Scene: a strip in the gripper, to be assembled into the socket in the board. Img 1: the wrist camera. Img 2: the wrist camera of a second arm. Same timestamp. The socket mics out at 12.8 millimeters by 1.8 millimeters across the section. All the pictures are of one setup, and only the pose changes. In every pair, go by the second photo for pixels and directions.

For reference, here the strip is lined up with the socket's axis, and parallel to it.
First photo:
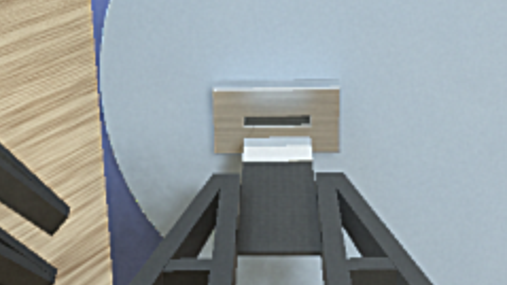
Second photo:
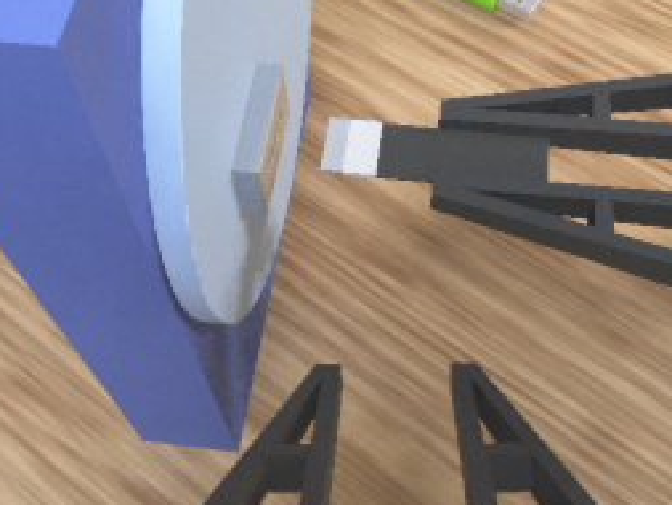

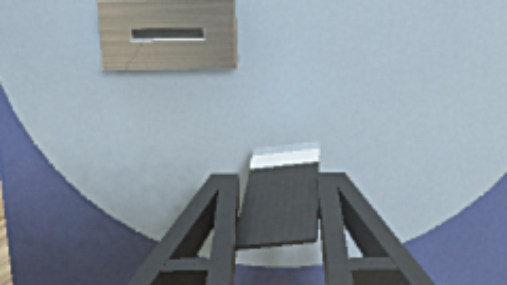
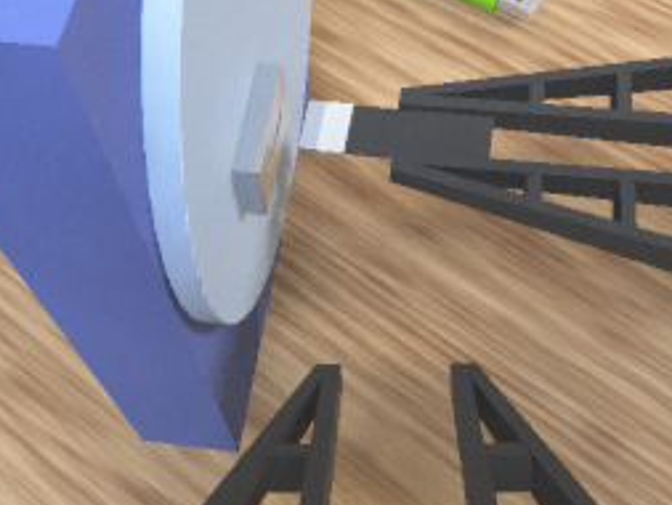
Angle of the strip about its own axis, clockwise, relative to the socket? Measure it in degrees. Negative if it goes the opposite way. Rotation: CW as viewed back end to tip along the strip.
-7

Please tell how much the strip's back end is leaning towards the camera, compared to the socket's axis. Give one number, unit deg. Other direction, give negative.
+5

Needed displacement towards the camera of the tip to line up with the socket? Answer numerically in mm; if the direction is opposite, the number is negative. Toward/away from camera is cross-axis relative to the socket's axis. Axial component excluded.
+30

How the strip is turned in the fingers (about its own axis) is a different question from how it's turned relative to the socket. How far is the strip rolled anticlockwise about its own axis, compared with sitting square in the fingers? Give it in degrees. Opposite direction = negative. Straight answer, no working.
+7

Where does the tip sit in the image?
x=304, y=124

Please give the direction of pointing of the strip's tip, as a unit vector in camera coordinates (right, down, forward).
[-0.98, -0.11, 0.16]

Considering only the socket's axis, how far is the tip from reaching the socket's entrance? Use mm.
0 mm

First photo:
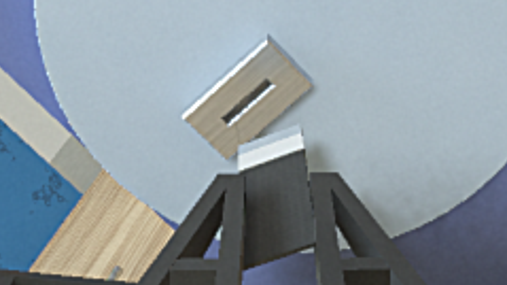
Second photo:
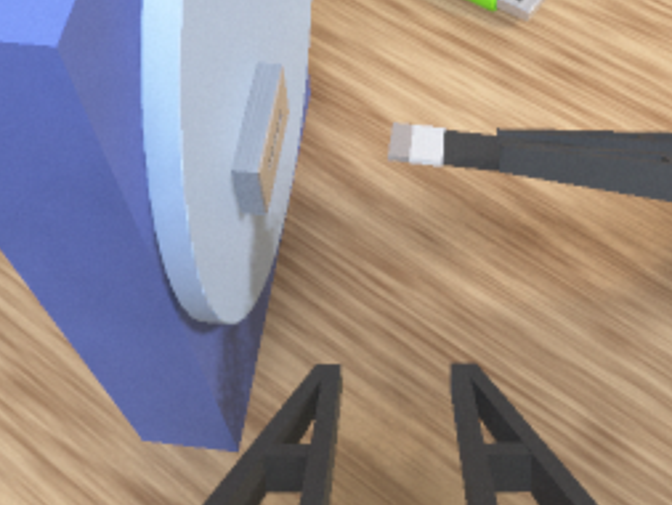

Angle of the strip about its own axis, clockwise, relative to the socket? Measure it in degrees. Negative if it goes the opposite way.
+22

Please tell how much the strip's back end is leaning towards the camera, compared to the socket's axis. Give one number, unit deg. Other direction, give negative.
-2

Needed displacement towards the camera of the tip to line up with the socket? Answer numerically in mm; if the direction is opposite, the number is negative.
+5

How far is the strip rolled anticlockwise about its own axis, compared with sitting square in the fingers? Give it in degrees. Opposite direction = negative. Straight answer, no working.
+20

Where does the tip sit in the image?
x=390, y=140

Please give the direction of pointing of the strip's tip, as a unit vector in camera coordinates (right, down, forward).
[-0.99, -0.12, 0.04]

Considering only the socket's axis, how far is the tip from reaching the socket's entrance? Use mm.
21 mm

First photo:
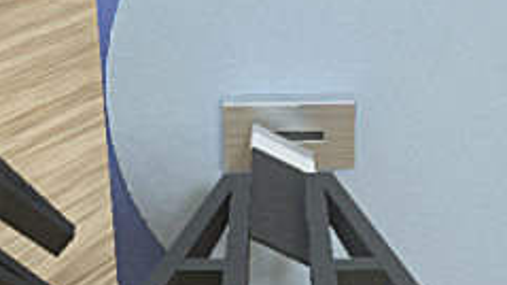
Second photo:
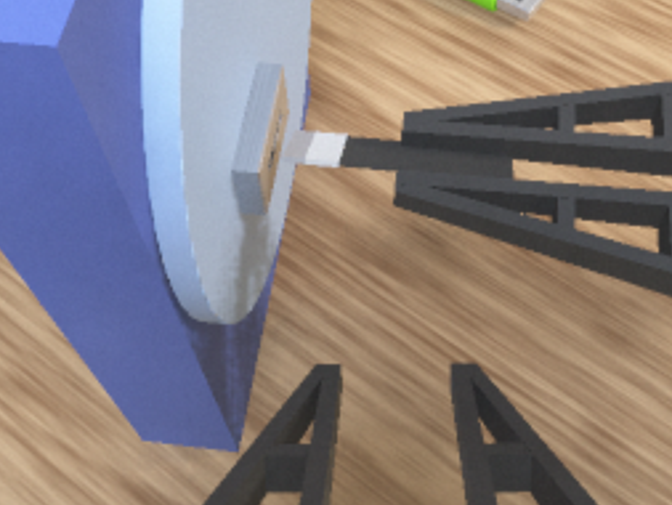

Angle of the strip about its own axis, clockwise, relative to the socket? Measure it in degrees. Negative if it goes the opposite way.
+29

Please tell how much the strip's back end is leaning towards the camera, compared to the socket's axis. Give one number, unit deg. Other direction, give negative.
0

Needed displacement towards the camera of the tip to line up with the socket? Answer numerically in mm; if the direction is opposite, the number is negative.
-1

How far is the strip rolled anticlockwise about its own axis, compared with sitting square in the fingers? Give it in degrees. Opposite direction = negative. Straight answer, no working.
-29

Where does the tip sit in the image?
x=289, y=145

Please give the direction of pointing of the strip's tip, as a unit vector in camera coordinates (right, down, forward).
[-0.99, -0.10, 0.08]

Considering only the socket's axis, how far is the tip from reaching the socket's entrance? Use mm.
3 mm
